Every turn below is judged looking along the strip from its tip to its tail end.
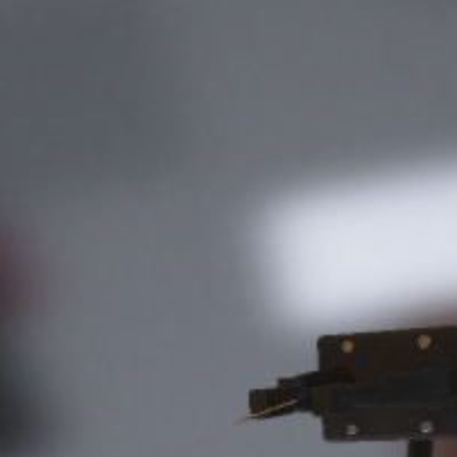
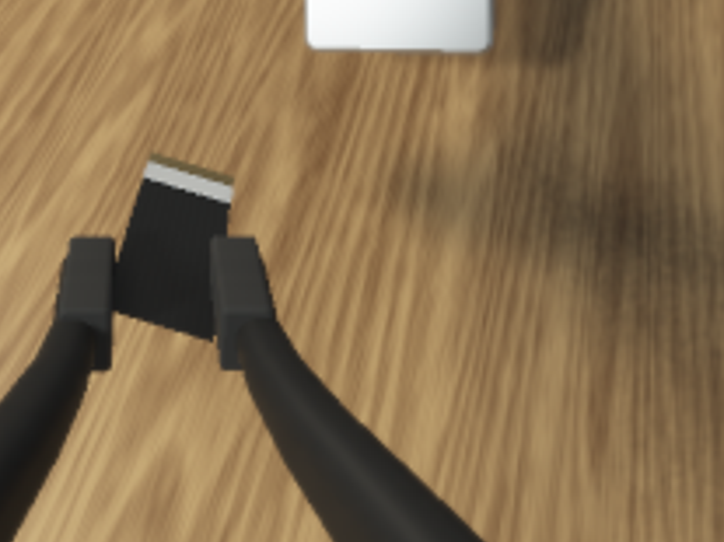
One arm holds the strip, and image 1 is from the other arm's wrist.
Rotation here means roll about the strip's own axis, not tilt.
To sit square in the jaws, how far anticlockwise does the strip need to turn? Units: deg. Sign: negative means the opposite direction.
-15
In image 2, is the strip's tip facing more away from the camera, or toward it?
away
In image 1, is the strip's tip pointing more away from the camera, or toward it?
toward
